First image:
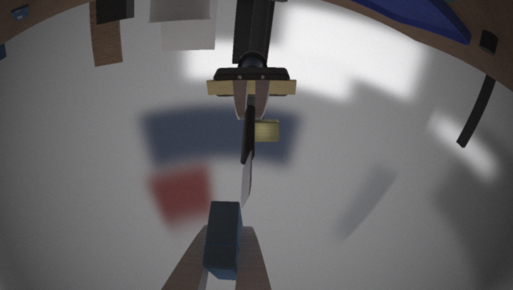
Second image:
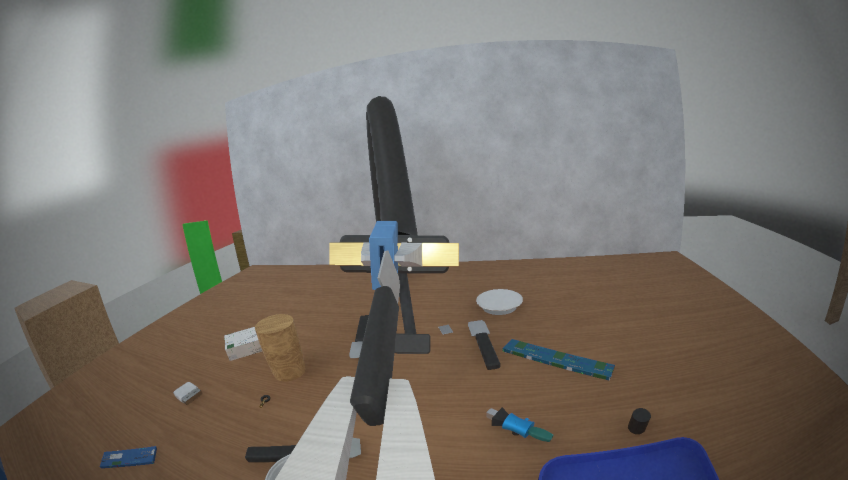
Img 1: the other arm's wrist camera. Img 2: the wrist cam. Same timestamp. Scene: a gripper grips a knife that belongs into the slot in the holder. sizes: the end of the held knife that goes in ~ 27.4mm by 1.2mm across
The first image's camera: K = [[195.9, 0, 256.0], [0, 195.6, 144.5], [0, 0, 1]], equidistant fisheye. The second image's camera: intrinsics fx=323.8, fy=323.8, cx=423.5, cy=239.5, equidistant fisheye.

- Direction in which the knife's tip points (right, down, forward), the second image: [-0.01, -0.38, 0.92]
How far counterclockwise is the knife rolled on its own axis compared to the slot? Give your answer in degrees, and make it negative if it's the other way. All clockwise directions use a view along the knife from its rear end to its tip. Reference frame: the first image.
18
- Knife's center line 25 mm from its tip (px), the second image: (389, 282)
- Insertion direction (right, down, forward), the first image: [0.00, 0.67, -0.74]
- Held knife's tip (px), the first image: (245, 201)
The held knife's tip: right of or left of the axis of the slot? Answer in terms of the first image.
Right
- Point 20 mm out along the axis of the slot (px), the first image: (231, 193)
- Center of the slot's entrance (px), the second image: (382, 264)
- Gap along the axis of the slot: 18.3 mm
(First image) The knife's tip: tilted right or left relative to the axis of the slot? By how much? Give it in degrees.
0°
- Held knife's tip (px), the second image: (393, 263)
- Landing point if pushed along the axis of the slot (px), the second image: (395, 253)
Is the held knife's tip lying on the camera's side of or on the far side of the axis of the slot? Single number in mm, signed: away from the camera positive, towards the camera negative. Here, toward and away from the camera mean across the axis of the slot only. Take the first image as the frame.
8.3
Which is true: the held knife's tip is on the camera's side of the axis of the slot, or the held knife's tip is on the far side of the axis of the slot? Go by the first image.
Far side
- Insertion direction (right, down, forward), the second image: [0.00, -0.35, 0.94]
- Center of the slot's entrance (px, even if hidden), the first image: (229, 217)
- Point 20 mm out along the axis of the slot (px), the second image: (378, 277)
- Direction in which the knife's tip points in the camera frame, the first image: [-0.01, 0.70, -0.71]
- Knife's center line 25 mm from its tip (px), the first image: (246, 176)
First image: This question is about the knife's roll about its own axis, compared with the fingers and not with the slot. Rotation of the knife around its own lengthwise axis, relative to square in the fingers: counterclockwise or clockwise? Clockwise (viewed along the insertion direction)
Counterclockwise
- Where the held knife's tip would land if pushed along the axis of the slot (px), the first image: (244, 223)
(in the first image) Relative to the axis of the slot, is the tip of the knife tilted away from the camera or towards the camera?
Away
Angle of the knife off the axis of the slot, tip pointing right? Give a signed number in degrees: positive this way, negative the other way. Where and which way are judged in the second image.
-1
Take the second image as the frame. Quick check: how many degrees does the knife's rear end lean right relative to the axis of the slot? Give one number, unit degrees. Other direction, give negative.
1
